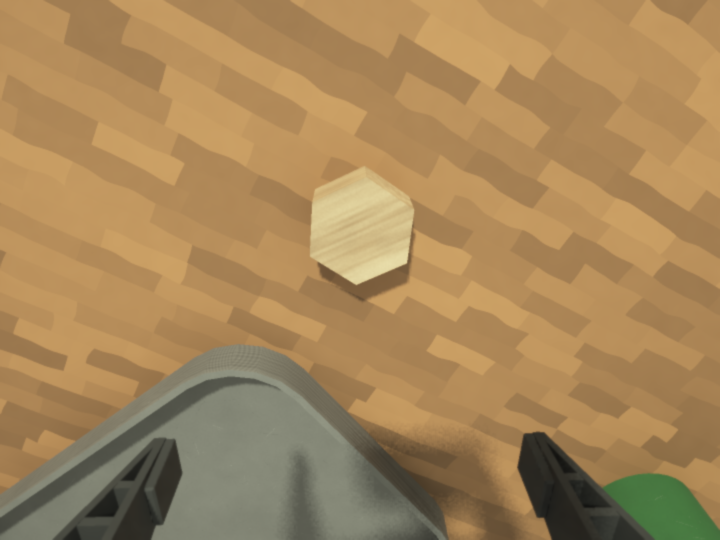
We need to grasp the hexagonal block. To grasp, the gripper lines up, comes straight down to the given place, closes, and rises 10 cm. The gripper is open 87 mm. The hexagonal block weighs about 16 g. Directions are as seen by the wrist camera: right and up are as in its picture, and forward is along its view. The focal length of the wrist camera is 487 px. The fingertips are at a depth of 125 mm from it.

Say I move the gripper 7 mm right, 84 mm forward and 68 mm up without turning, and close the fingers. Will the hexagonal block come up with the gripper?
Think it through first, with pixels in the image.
Open fingertips: (269, 220) and (472, 219)
Their height above the table: 9 mm
Way in: clear.
The fingers overlap it by 10 mm from their tips.
Width at the pads: 41 mm
Once gripped, the pads press on it head-on.
Weight: about 16 g
Center of mass: (360, 225), 2 mm horizontally from the middle of where it's gripped
The pads can hold that.
Answer: Yes.

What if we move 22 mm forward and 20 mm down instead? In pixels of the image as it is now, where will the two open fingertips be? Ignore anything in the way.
(207, 493) and (495, 488)

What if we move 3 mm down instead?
(179, 467) and (519, 461)
